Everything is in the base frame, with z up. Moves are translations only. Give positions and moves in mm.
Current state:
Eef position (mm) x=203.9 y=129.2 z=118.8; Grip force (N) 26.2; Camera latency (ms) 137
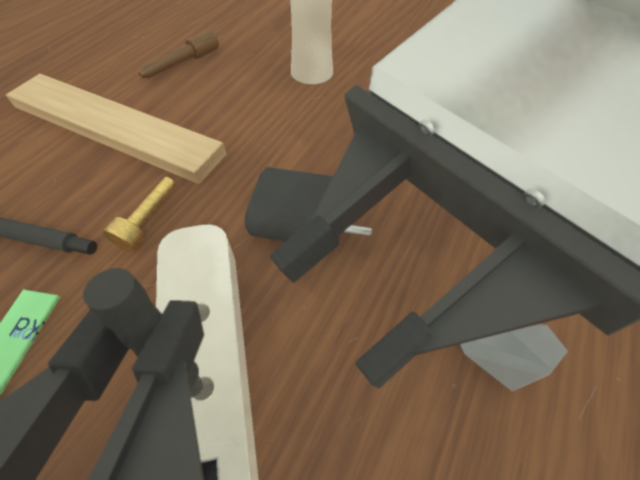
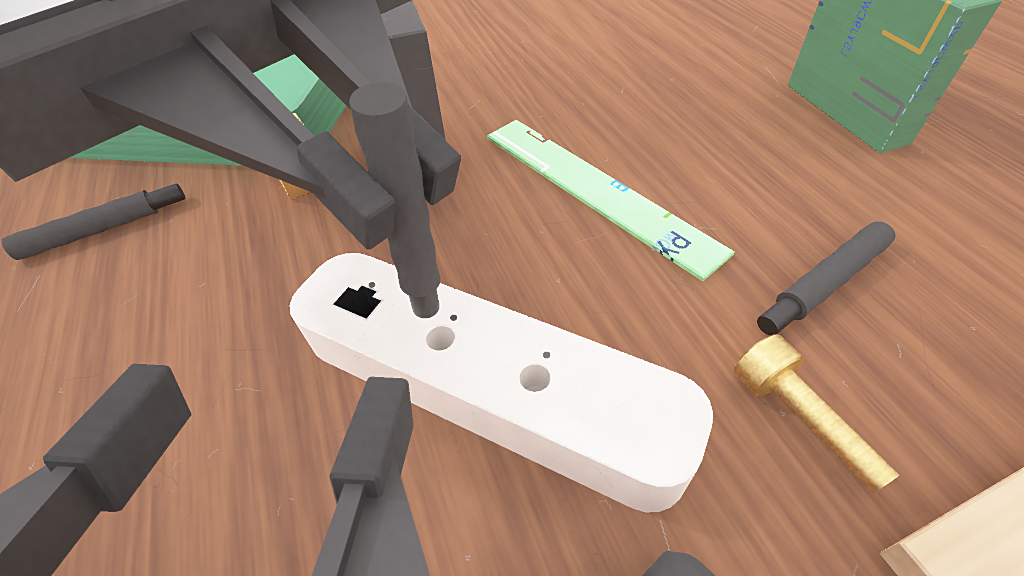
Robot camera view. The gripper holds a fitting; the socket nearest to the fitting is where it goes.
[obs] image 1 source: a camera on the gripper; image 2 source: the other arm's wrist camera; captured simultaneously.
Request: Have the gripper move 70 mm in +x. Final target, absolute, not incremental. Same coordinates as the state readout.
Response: x=273.9 y=129.2 z=118.8
